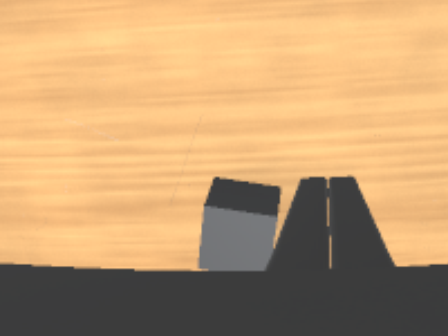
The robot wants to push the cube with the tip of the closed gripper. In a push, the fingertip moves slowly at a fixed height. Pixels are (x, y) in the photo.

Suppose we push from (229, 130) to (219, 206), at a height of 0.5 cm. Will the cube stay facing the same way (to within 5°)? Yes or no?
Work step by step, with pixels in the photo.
In the photo, it goes mostly down.
The center of mass is at (240, 227). Projected to the push's height, it's at (242, 216).
The push's line passes left of the center of mass.
Pushing down, left of the center of mass, turns it counterclockwise.
Answer: No
